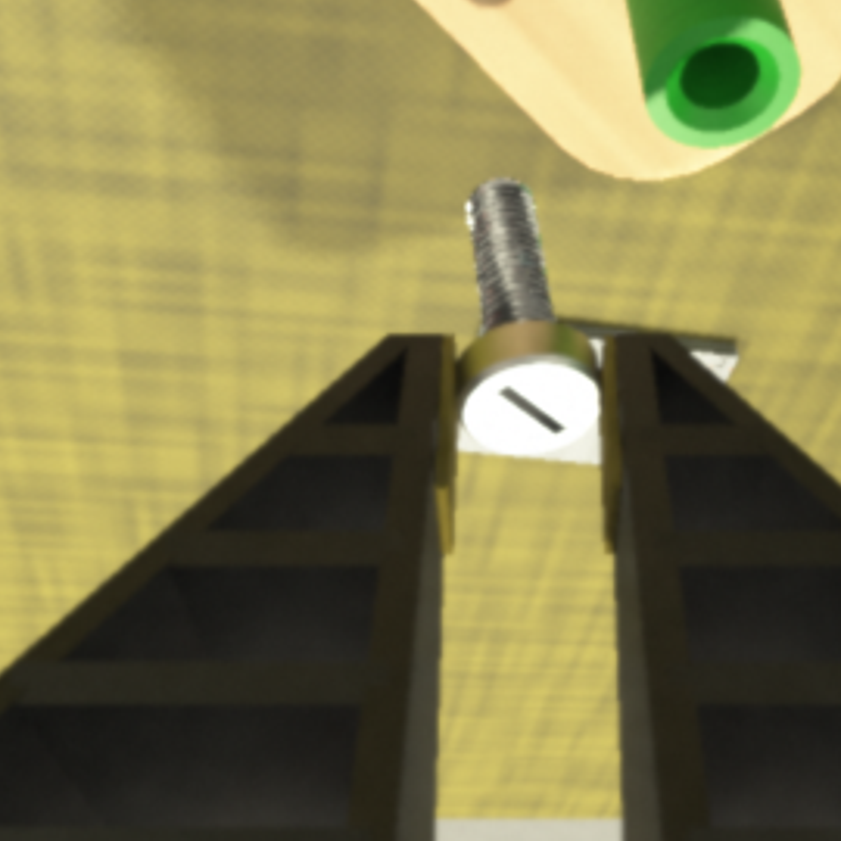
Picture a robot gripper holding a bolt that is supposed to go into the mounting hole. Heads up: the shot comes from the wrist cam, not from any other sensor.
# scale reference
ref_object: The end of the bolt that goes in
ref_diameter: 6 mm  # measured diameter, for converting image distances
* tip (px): (500, 202)
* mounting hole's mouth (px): (722, 86)
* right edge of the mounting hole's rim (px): (762, 79)
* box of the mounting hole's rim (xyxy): [681, 51, 762, 119]
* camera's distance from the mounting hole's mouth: 10.8 cm
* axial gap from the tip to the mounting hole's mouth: 1.7 mm
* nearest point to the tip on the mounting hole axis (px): (725, 99)
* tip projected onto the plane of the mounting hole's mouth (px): (499, 189)
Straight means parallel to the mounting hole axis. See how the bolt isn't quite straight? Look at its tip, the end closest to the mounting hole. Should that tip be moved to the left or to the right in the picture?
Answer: Right
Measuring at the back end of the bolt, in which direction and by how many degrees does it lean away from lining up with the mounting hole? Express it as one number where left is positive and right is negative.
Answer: -3°
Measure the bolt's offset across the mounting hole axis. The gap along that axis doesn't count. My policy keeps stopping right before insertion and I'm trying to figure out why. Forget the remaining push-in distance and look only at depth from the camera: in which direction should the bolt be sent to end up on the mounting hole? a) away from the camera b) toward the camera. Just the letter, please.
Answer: b
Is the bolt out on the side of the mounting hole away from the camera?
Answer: Yes
